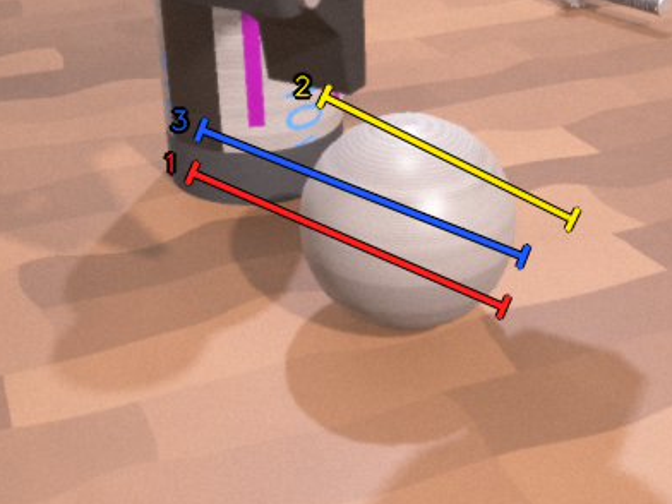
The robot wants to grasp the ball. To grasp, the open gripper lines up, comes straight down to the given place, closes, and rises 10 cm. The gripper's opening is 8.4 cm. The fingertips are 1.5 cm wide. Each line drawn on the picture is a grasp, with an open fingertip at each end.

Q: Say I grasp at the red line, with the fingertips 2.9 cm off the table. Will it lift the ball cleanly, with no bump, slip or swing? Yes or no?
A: No
